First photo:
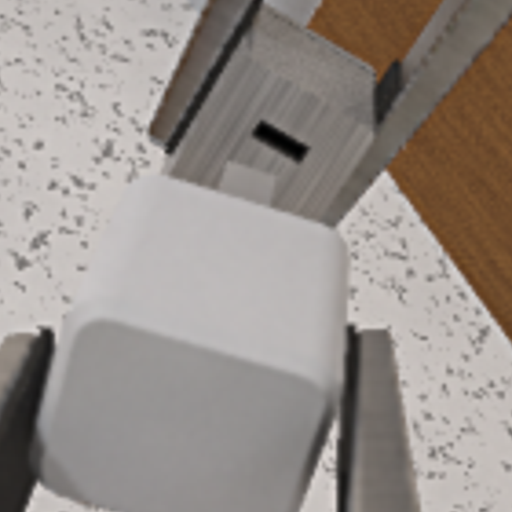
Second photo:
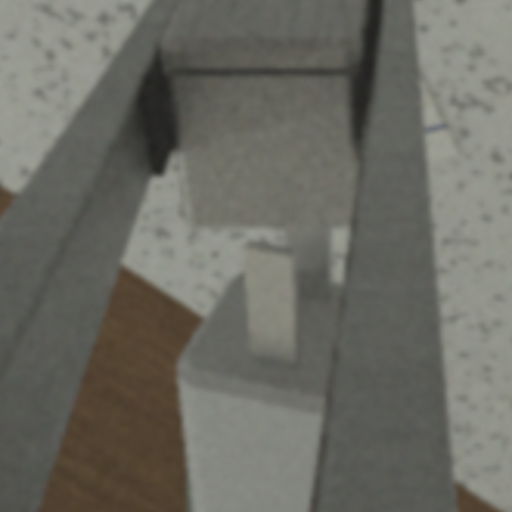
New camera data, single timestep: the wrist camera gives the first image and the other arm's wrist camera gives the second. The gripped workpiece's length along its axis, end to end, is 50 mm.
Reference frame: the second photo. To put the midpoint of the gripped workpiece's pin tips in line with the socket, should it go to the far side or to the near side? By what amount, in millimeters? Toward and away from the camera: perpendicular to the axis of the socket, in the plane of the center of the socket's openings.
Near side, 1 mm
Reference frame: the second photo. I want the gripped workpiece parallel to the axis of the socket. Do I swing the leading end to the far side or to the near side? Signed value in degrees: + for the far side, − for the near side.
-1.5
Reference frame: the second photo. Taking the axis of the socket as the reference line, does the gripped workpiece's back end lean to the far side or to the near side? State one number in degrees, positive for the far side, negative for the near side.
-1.5
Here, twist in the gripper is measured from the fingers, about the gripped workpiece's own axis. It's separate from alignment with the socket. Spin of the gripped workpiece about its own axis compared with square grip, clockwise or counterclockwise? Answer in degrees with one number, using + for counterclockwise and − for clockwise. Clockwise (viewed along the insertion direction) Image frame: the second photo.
-19.8
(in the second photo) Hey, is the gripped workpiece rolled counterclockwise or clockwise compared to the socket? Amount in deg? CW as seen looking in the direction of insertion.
Counterclockwise, 13.5°
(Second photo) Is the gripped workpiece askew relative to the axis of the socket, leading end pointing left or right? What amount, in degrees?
Right, 1.4°
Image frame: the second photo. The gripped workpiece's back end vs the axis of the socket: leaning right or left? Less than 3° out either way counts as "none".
none
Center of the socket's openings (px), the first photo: (256, 179)
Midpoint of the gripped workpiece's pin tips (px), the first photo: (236, 216)
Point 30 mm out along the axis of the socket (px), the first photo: (233, 289)
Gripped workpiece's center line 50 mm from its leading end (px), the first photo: (181, 435)
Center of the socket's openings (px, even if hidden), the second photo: (290, 151)
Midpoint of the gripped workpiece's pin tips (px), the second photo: (287, 214)
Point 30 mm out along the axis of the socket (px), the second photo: (305, 334)
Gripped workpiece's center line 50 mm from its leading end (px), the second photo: (303, 494)
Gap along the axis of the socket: 11 mm
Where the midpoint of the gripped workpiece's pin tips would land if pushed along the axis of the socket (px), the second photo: (282, 145)
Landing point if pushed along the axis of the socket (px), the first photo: (244, 181)
